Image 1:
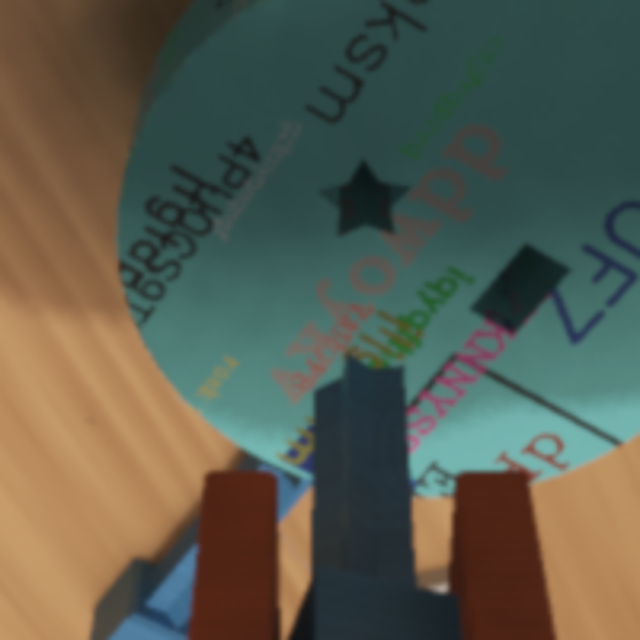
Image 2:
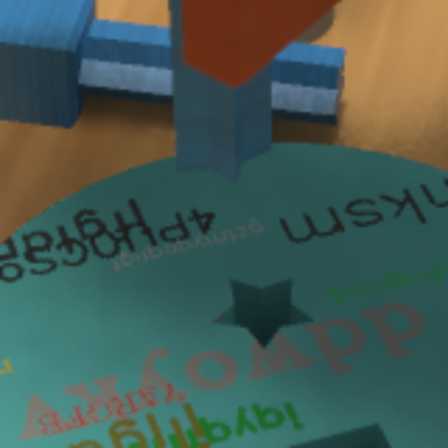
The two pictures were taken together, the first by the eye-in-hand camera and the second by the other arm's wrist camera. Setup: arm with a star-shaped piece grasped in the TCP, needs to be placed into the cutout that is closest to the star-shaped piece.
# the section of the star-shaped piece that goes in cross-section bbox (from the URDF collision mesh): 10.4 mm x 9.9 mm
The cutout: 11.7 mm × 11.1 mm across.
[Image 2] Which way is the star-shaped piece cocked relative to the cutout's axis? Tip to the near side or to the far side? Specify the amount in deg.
0.3° to the far side

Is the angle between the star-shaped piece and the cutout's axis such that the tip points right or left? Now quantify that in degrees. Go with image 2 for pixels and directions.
0.9° right

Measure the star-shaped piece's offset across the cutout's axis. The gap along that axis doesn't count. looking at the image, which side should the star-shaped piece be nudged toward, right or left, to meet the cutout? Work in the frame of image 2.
right

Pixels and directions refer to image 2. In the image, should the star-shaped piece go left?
No

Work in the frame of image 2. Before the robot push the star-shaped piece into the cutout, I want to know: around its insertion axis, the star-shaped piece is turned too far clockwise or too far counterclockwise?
Too far counterclockwise

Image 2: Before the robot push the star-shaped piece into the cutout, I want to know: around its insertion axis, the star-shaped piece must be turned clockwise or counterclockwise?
Clockwise

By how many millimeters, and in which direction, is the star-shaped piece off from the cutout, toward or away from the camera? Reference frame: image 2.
4.9 mm toward the camera

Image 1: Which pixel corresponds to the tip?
[363, 389]

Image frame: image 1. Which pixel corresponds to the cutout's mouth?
[364, 202]

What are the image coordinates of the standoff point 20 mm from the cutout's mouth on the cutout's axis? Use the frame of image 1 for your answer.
[369, 293]

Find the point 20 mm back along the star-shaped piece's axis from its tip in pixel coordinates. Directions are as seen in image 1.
[366, 516]

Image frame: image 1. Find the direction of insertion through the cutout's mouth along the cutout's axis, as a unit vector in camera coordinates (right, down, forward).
[0.00, -0.55, 0.83]

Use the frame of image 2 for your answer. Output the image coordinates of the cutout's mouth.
[262, 309]

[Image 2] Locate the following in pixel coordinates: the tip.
[219, 150]

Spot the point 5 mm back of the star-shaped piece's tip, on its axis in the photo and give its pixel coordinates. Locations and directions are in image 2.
[218, 115]

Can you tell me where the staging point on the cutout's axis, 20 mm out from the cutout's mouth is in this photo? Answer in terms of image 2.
[263, 181]

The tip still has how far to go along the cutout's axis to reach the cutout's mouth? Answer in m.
0.0289 m

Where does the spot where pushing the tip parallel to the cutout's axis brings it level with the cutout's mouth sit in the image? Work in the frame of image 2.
[221, 341]

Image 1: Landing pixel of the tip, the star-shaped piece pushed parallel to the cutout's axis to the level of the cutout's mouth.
[358, 248]
